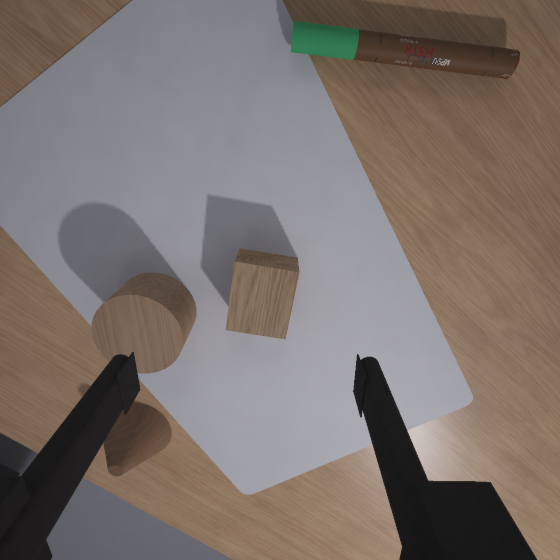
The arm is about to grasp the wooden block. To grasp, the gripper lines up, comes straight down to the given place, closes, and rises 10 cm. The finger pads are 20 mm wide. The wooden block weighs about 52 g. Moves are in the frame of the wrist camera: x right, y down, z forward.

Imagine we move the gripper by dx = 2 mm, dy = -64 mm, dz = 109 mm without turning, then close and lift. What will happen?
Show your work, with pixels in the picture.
Open fingertips: (199, 248) and (326, 249)
Their height above the table: 16 mm
Way in: clear.
The fingers overlap it by 17 mm from their tips.
They meet a corner or a slope.
That's too steep for friction to hold.
Answer: It slips out as the fingers close.

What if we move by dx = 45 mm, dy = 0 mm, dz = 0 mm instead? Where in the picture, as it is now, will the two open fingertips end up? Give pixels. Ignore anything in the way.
(239, 371) and (457, 373)

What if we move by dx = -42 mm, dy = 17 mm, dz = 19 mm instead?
(66, 395) and (259, 397)
